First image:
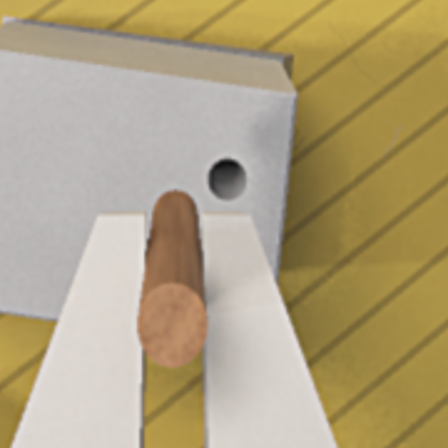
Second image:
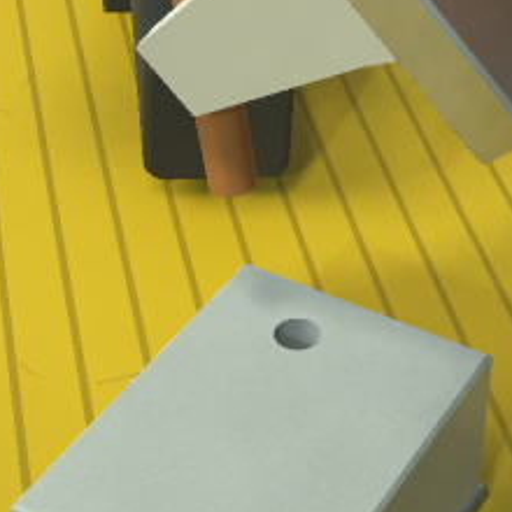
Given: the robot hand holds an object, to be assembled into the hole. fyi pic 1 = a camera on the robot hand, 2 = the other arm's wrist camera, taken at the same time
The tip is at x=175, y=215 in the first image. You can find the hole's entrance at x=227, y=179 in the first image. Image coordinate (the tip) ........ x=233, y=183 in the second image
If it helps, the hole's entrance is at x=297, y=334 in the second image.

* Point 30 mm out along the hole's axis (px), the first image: x=240, y=256
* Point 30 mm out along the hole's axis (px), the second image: x=301, y=167
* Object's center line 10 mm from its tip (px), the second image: x=221, y=119
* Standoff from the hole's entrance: 31.8 mm
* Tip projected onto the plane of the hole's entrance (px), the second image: x=234, y=363
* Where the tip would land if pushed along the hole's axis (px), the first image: x=175, y=143
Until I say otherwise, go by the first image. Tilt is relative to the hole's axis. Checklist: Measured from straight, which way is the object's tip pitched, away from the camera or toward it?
The tip is pitched 9° away from the camera.
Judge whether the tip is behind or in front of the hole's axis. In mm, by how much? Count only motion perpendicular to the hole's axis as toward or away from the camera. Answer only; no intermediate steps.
In front, 6.7 mm
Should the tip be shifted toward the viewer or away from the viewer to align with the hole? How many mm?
Away, 6.7 mm
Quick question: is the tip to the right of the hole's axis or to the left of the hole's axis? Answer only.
Left
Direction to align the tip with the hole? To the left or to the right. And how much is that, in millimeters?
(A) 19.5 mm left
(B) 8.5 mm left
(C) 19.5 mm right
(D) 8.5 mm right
D
